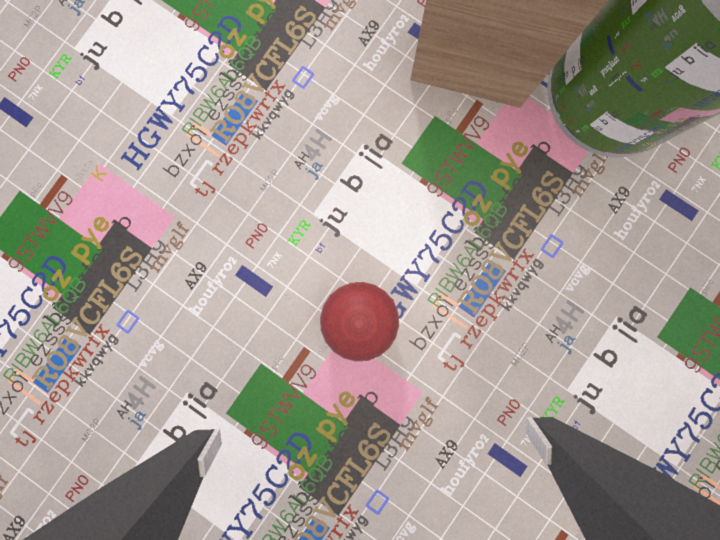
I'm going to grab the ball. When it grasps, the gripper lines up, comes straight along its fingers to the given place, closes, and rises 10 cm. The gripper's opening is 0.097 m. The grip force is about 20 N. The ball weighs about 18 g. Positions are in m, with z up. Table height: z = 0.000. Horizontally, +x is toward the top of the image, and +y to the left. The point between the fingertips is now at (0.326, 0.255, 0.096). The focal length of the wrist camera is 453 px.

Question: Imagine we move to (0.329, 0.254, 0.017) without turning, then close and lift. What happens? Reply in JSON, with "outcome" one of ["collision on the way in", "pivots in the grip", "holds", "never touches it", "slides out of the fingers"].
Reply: {"outcome": "never touches it"}

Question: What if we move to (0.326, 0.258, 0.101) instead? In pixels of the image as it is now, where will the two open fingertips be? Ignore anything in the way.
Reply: (209, 440) and (524, 429)

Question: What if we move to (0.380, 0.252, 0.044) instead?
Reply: (269, 274) and (489, 265)

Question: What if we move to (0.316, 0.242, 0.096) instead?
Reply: (263, 466) and (569, 455)

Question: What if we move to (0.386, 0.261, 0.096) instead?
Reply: (208, 249) and (505, 237)

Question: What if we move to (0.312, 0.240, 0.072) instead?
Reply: (283, 455) and (547, 445)

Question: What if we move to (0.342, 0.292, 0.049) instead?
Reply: (171, 363) and (398, 354)

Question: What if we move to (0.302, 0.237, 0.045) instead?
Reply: (301, 456) and (529, 448)

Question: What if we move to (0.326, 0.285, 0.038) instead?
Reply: (197, 395) and (414, 387)
